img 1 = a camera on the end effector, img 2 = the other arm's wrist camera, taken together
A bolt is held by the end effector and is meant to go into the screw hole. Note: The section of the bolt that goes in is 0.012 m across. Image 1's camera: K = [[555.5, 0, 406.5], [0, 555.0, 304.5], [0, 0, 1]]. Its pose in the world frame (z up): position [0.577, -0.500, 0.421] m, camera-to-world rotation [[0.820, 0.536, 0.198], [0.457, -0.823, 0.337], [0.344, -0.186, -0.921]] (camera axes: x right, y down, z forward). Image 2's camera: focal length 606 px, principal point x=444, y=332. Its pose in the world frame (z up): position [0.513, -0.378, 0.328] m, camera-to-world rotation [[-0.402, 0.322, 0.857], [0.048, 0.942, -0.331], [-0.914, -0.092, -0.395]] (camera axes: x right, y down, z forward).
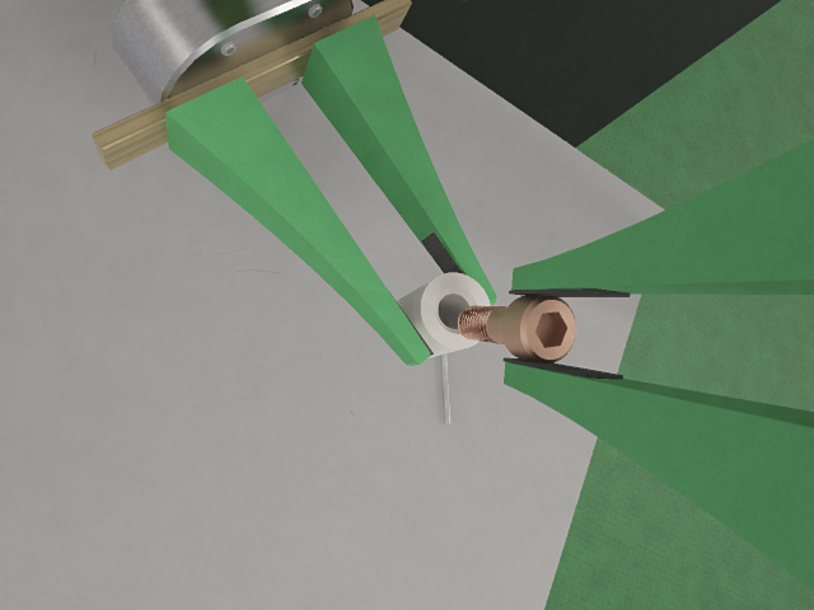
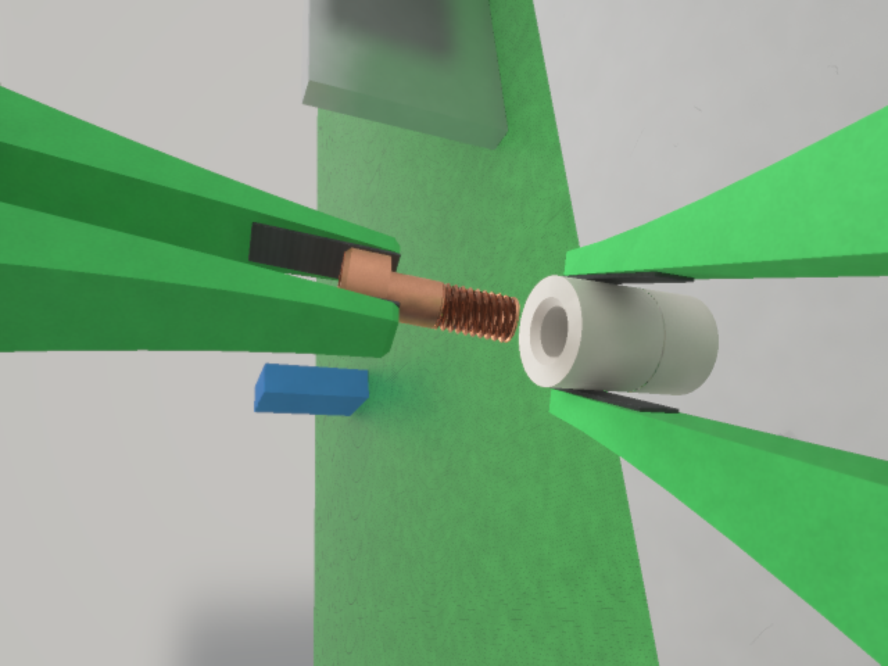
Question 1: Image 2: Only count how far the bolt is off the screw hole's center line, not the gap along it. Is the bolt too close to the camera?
No.

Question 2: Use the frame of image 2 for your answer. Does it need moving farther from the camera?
No.

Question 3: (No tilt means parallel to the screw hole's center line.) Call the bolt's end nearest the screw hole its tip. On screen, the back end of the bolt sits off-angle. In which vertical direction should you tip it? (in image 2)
Down

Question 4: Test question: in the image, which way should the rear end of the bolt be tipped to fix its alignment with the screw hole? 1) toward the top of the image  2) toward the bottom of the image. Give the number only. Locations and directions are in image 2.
2

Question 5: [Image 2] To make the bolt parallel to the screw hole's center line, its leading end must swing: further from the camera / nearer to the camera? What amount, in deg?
11 degrees further

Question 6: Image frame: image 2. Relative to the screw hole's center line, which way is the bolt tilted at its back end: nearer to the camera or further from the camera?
further

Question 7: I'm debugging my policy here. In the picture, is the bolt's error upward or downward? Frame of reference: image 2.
Upward

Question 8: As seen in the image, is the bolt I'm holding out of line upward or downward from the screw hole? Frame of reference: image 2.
upward
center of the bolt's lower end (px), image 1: x=472, y=322
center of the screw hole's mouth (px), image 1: x=456, y=310
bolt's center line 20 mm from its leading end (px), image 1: x=504, y=325
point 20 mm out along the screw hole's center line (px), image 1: x=483, y=299
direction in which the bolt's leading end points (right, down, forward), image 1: [-0.39, -0.01, 0.92]
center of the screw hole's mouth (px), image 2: x=547, y=331
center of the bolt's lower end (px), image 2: x=511, y=320
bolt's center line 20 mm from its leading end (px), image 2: x=434, y=304
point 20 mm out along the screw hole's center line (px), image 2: x=475, y=323
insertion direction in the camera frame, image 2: [0.91, 0.09, 0.39]
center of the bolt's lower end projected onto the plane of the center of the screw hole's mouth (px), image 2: x=536, y=323
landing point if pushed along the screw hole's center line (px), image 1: x=462, y=325

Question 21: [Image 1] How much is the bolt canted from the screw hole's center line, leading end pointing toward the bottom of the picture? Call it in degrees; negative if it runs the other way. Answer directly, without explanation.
-12

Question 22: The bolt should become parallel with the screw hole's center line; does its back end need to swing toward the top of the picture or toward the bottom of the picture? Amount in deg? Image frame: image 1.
12 degrees up
